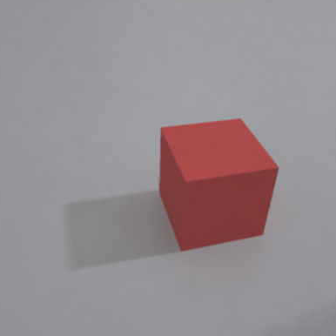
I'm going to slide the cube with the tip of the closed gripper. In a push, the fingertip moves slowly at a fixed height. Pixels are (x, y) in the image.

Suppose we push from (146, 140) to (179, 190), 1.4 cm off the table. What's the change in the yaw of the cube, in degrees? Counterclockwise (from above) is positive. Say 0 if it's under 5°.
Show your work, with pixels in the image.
In the image, it goes mostly down.
The center of mass is at (212, 181). Projected to the push's height, it's at (211, 190).
The push's line passes left of the center of mass.
Pushing down, left of the center of mass, turns it counterclockwise.
Answer: 39
